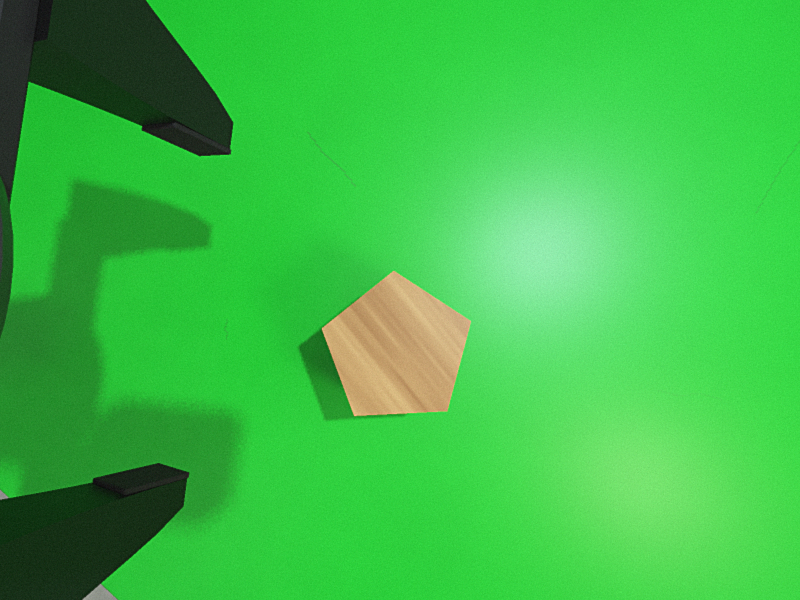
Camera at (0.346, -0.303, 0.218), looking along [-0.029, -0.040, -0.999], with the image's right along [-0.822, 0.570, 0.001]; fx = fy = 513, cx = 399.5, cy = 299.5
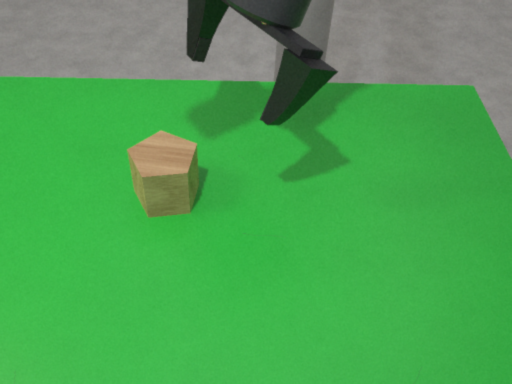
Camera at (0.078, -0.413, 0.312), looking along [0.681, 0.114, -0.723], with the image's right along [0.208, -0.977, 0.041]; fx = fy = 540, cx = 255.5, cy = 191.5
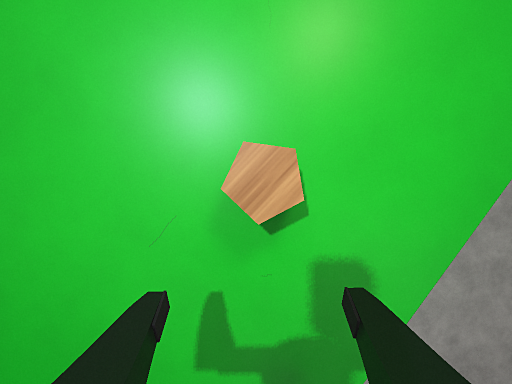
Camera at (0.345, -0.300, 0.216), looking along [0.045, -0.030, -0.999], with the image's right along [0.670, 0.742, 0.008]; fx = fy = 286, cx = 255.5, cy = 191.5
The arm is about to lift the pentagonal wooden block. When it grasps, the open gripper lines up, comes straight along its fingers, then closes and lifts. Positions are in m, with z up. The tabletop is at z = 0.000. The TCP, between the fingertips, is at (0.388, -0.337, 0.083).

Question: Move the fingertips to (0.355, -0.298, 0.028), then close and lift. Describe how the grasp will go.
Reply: It's held firmly, and lifts cleanly.

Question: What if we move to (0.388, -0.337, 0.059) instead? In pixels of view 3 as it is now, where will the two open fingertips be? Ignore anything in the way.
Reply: (181, 280) and (329, 277)

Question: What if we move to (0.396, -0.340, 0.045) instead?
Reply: (193, 285) and (330, 282)

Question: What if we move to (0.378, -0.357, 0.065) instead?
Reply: (138, 296) and (293, 293)

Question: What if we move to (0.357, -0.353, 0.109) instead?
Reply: (61, 298) and (280, 293)

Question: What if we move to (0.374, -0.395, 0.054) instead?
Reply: (93, 326) and (236, 323)

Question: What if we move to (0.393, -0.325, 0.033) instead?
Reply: (210, 259) and (338, 257)

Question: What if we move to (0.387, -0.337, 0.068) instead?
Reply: (176, 285) and (333, 282)
